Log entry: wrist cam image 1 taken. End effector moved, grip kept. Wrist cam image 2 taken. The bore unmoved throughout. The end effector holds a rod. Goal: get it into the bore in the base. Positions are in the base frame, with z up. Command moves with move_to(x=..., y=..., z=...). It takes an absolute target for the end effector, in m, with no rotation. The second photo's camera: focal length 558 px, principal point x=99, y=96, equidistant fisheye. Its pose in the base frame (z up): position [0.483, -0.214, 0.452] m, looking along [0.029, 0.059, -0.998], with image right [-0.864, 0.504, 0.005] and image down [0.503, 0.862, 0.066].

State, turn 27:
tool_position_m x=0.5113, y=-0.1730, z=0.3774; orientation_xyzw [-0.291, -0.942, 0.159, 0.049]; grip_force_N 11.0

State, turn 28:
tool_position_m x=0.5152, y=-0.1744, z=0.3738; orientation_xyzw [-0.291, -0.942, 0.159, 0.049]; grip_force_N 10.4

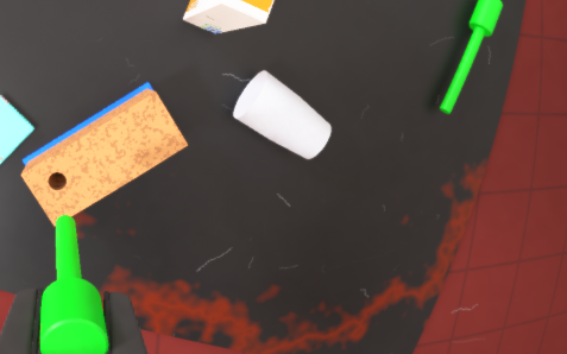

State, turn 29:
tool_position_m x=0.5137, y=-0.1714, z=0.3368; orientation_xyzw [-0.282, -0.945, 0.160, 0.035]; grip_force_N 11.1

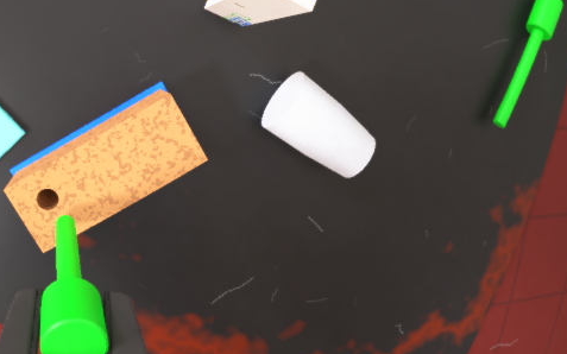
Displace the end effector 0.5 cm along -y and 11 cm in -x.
move_to(x=0.4037, y=-0.1764, z=0.3368)

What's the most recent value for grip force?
11.1 N

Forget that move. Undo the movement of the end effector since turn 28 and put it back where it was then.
move_to(x=0.5152, y=-0.1744, z=0.3738)
